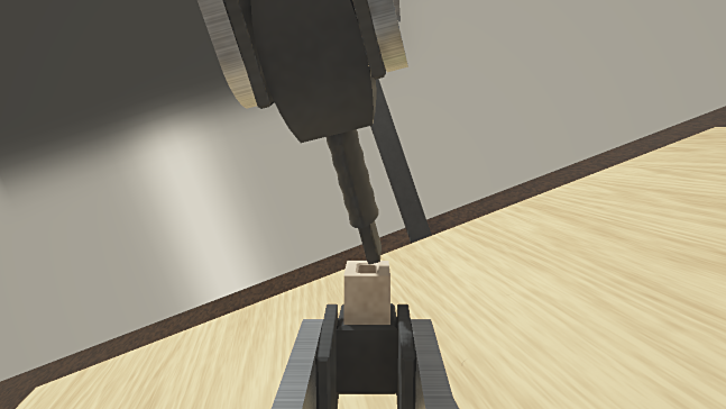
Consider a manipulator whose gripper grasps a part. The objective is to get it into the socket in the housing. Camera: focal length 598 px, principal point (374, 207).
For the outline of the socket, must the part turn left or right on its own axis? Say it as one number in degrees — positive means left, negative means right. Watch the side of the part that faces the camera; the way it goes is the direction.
-4
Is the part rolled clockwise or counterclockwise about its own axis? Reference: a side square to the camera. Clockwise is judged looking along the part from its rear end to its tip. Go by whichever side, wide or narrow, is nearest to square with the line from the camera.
Clockwise
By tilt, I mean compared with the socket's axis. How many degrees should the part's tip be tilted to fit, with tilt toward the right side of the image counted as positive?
-14°
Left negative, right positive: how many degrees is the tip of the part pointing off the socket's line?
14°
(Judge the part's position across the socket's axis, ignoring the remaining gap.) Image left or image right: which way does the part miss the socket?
Image right
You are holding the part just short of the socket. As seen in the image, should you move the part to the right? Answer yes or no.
No
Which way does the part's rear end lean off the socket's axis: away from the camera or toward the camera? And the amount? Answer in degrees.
Toward, 12°
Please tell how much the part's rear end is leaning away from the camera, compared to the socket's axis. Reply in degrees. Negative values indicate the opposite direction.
-12
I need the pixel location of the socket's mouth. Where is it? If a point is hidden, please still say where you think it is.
(367, 267)
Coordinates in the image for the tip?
(375, 255)
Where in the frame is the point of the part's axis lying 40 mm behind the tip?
(322, 65)
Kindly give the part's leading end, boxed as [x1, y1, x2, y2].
[368, 246, 381, 264]
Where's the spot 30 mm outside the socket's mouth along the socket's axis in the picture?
(367, 123)
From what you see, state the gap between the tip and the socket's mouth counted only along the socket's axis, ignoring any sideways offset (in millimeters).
2.8 mm
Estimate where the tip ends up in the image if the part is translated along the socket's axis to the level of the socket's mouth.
(375, 268)
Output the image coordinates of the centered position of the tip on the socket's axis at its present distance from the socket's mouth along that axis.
(367, 254)
